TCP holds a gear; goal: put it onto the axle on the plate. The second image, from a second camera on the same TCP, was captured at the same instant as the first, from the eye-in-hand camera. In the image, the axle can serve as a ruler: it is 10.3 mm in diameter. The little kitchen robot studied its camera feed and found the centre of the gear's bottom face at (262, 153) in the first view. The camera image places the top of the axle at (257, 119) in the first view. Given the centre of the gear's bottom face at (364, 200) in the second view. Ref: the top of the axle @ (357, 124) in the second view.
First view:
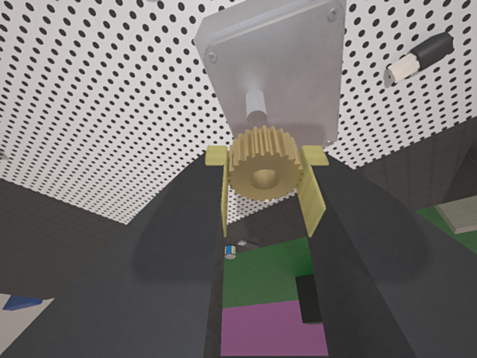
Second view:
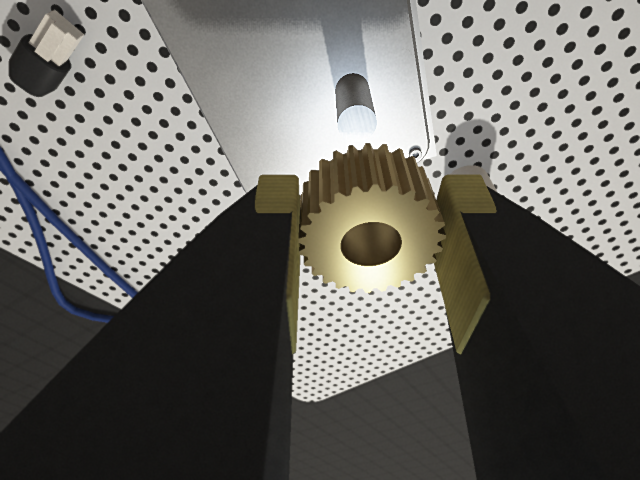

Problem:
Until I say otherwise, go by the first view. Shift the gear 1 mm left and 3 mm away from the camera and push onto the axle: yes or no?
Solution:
Yes. It's already straight, so go ahead.
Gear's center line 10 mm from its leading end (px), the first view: (264, 172)
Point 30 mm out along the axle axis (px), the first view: (261, 160)
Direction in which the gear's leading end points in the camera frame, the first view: [0.00, -0.76, 0.65]
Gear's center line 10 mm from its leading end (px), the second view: (369, 231)
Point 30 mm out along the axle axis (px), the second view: (367, 191)
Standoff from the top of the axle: 29 mm
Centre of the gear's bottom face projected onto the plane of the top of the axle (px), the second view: (355, 134)
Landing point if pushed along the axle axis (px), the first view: (257, 114)

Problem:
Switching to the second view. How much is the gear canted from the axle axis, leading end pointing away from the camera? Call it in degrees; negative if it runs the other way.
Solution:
0.0
